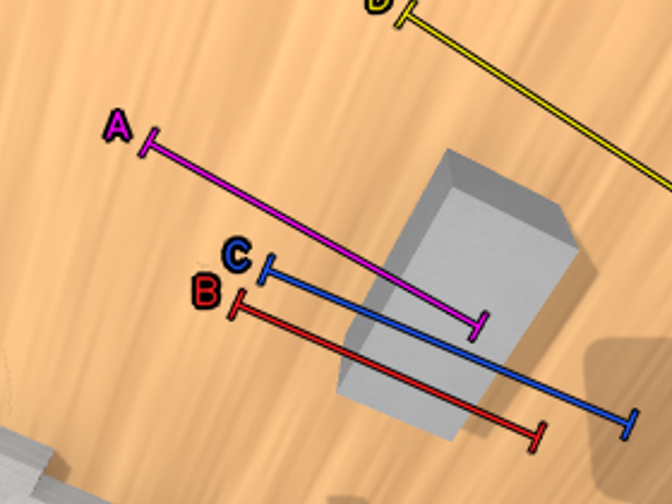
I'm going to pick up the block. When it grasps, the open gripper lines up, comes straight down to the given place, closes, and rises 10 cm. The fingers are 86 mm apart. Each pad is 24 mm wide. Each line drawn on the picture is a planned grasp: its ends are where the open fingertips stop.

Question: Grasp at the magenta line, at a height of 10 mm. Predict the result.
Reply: A finger hits the block on the way in.
